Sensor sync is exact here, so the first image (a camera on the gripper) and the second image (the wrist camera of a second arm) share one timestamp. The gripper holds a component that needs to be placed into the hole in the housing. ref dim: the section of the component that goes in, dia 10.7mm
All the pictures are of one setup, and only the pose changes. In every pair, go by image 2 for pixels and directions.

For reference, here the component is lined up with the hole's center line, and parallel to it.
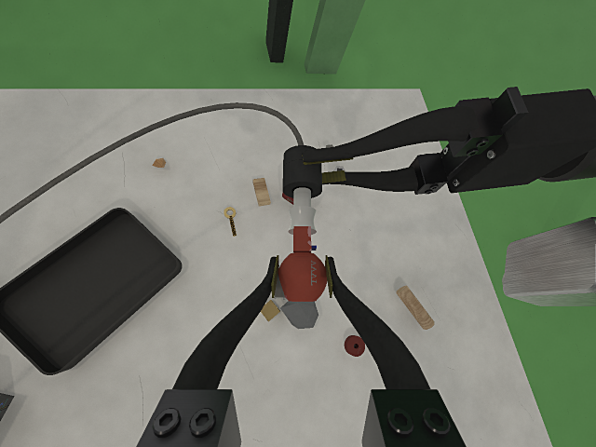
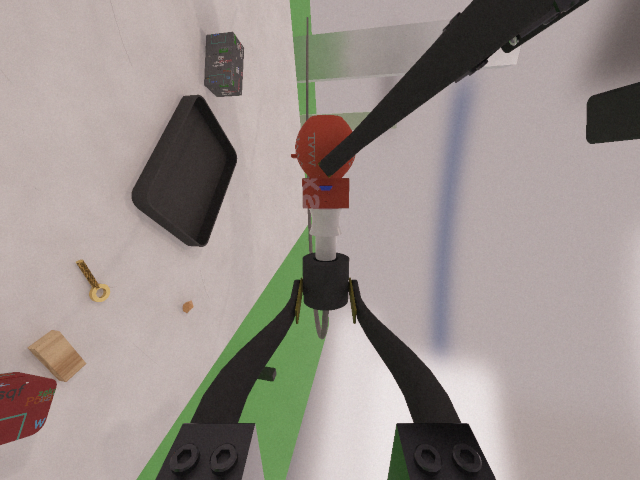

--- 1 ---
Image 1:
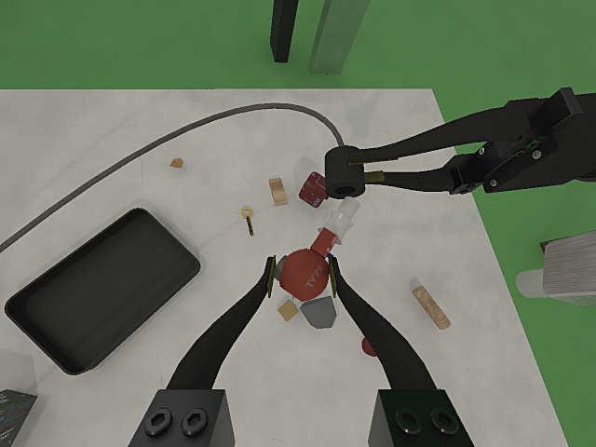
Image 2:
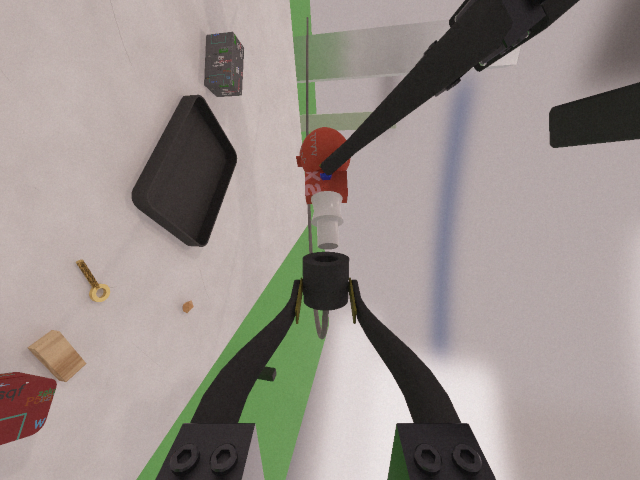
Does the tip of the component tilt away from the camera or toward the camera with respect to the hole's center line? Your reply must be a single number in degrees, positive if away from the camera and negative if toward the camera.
-33.9
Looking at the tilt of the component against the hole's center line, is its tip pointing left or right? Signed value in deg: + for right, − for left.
1.8
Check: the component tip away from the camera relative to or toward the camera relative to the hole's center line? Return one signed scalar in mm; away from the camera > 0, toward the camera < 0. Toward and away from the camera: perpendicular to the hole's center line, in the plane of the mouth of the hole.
-4.2
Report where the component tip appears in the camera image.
[328, 246]
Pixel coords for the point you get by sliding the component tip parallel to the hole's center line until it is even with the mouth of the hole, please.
[328, 260]
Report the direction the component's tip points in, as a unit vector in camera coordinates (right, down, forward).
[0.03, 0.96, -0.29]
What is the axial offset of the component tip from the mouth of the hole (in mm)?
7.5 mm

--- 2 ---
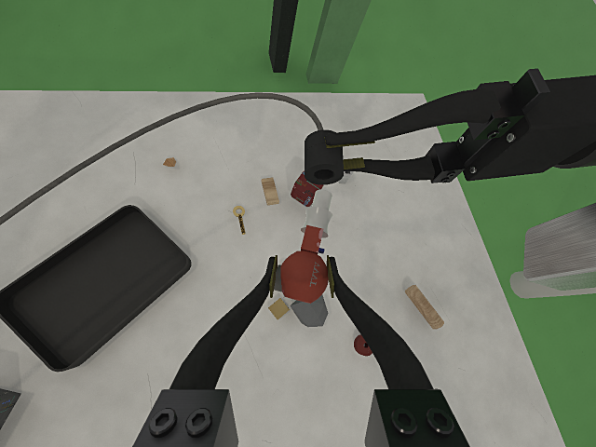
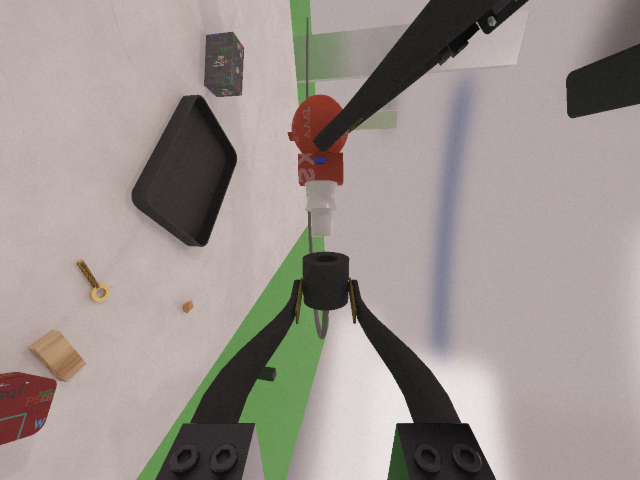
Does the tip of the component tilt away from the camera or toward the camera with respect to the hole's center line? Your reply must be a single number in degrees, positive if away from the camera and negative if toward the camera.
-13.8
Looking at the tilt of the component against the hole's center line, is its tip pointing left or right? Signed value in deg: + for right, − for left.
0.8
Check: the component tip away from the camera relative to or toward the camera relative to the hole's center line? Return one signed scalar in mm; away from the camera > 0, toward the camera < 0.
0.1
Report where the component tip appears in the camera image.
[321, 236]
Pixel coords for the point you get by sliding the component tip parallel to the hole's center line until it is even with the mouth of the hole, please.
[322, 258]
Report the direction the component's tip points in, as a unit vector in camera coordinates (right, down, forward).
[0.02, 1.00, 0.06]
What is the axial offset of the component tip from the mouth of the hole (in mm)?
11.8 mm
